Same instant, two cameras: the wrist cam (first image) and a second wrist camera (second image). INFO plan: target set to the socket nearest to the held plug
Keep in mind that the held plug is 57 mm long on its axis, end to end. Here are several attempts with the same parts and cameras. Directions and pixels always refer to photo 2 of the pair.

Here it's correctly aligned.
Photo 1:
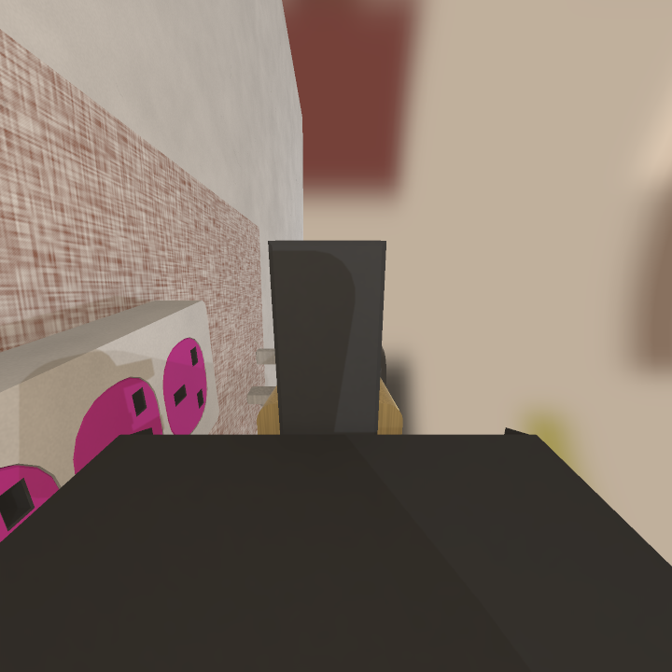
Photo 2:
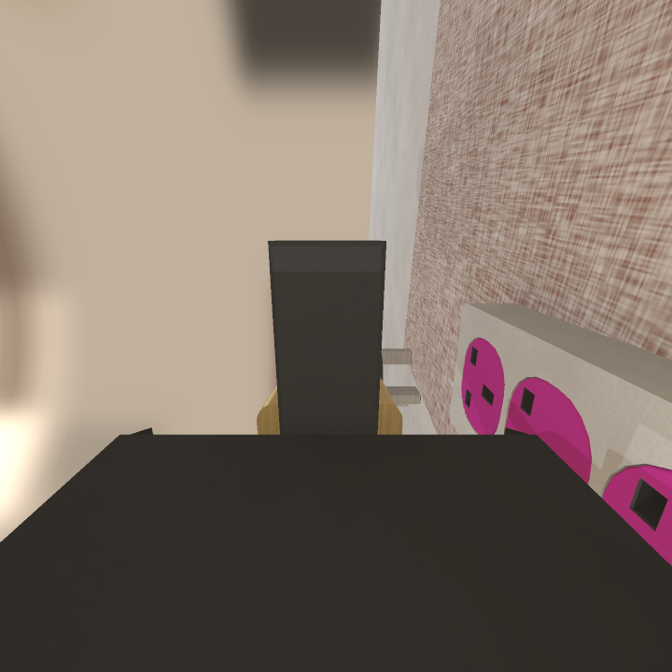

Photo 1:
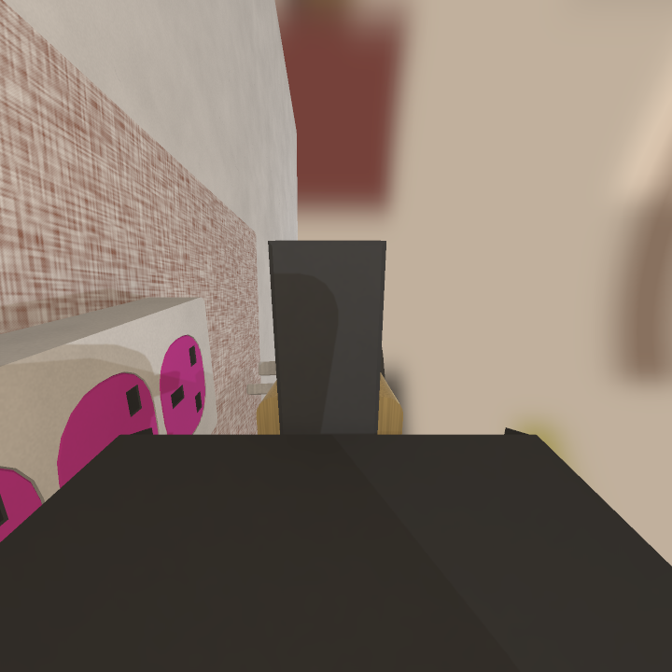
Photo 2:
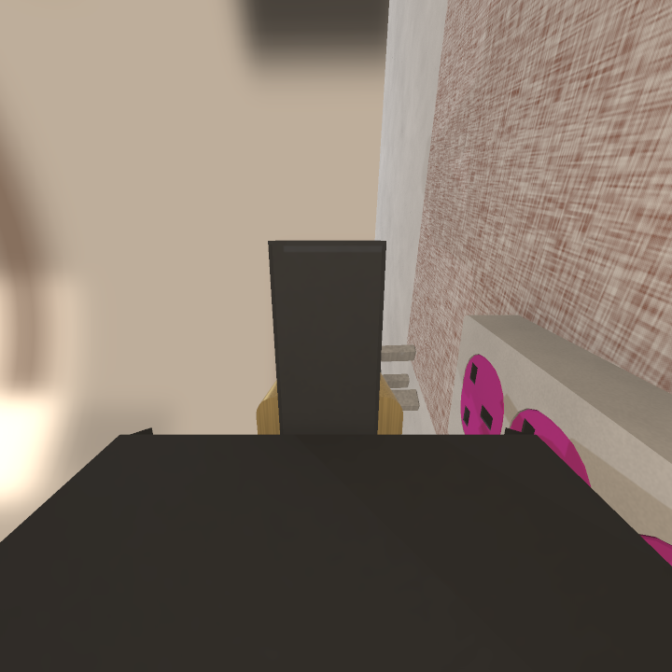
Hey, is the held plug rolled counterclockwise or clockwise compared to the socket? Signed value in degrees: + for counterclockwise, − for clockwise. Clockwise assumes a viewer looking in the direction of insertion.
-28
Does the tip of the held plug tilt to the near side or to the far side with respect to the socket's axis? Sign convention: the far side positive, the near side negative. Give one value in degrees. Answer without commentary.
-1
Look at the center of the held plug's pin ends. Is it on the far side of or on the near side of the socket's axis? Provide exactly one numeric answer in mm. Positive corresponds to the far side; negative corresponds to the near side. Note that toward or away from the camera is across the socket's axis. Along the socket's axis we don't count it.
5
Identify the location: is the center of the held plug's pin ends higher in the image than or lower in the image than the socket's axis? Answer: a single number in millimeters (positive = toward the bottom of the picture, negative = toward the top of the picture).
-9

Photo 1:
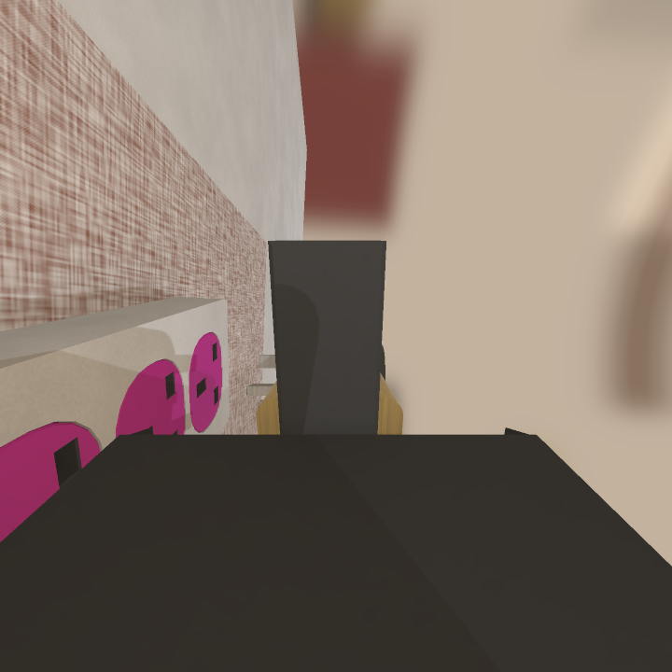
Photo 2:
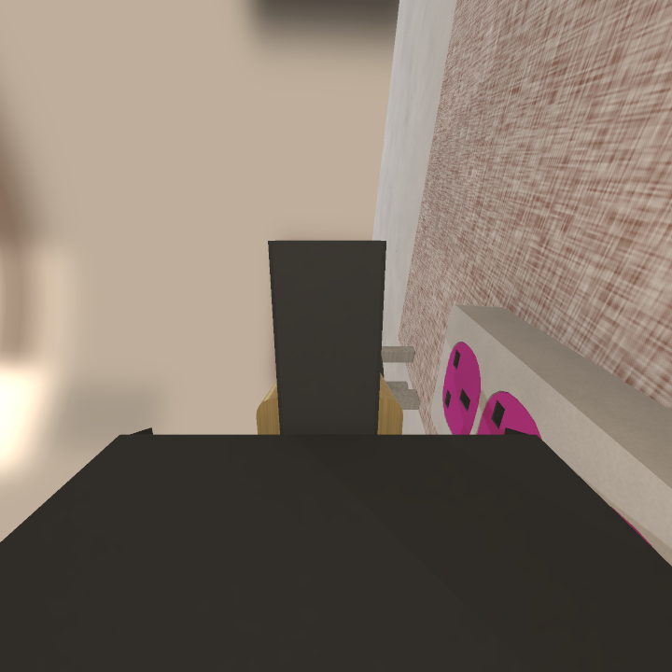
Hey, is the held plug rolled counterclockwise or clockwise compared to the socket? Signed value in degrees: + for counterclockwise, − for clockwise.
-14
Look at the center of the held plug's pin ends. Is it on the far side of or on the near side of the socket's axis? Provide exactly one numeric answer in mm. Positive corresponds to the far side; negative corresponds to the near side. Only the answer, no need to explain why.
-2
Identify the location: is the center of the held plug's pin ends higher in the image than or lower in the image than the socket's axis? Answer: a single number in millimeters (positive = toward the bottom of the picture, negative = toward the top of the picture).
0

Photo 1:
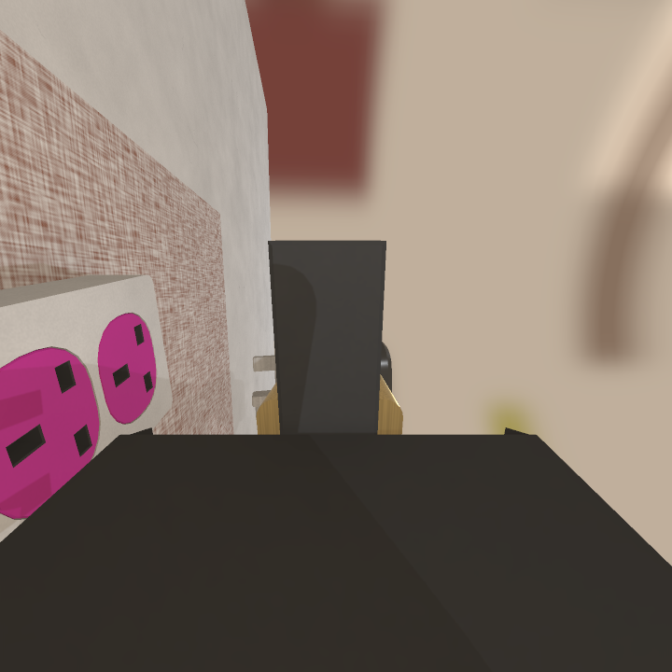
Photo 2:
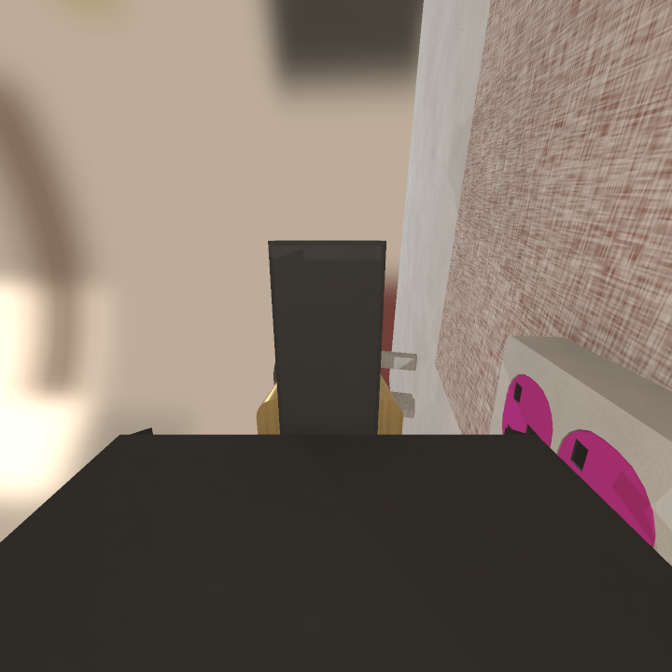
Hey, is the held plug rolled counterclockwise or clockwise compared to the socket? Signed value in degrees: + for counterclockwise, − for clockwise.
-11
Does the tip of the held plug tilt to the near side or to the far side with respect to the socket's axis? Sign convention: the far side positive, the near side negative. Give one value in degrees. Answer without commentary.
-6
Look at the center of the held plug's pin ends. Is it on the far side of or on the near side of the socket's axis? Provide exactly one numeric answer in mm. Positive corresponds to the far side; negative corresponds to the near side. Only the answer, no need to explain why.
-8
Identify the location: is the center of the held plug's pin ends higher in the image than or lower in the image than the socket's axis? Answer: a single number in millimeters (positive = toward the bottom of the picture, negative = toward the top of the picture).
-10

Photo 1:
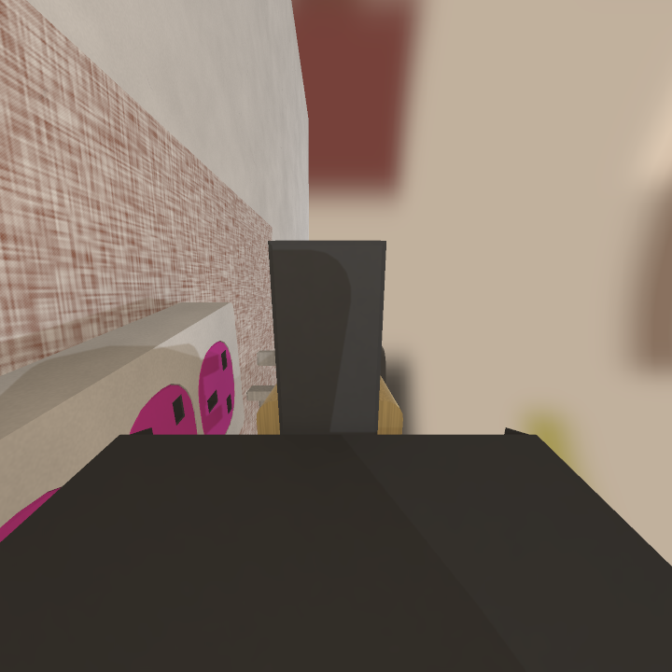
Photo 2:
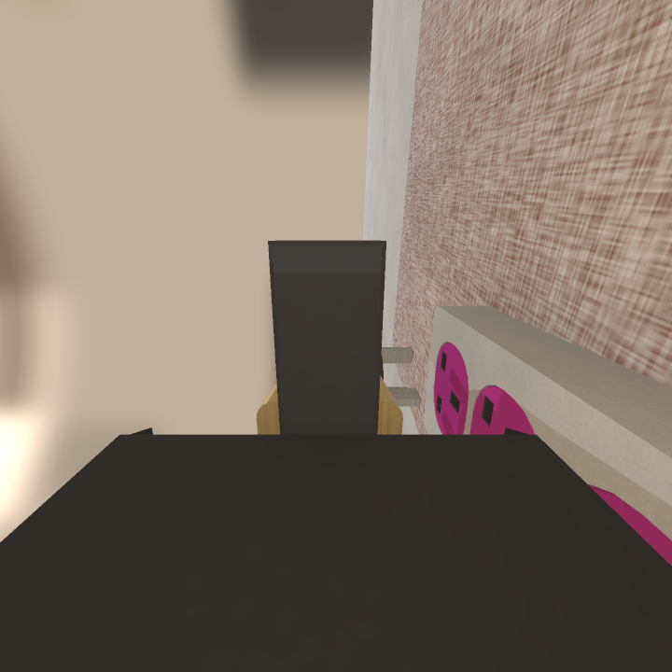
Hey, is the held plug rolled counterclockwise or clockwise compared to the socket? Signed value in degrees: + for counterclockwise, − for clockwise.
-7
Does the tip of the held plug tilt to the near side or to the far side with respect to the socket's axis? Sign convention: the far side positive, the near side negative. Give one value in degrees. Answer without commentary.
0
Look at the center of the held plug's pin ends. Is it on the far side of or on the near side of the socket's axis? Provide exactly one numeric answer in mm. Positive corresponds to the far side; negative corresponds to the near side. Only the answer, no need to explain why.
5
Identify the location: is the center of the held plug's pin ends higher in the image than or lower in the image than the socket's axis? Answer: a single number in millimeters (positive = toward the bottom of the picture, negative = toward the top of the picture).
-3

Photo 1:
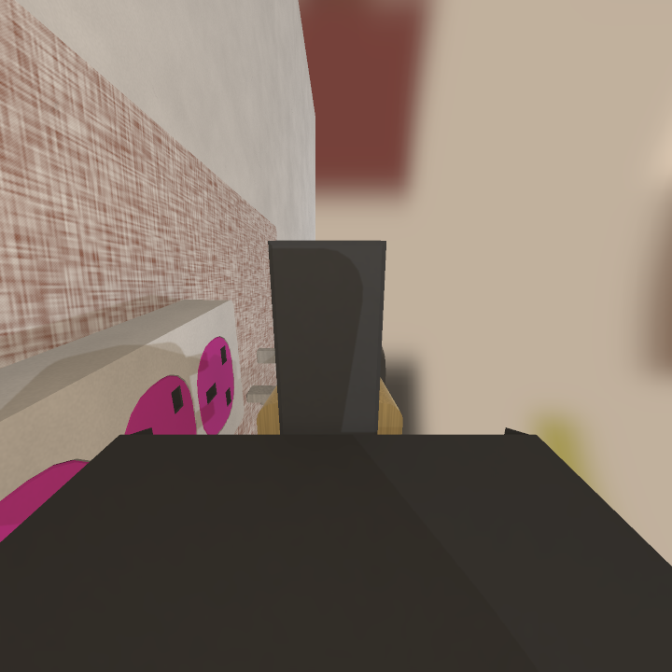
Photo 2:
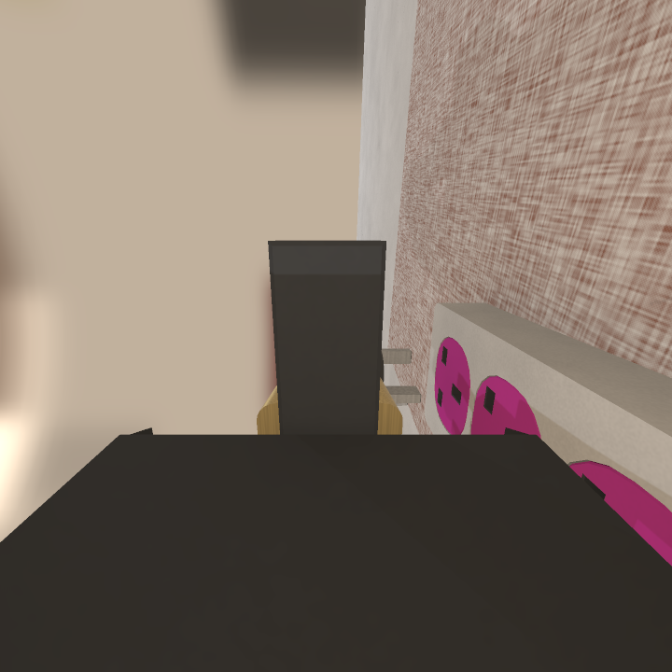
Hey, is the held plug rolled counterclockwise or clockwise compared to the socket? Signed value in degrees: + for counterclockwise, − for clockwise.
0
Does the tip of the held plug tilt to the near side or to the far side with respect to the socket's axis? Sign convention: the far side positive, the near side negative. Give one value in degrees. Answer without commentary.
0
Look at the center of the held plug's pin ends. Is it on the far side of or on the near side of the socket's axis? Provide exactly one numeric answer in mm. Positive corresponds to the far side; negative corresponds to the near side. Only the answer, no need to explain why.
0
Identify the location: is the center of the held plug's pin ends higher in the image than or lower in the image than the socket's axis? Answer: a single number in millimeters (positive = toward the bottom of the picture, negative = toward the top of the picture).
0
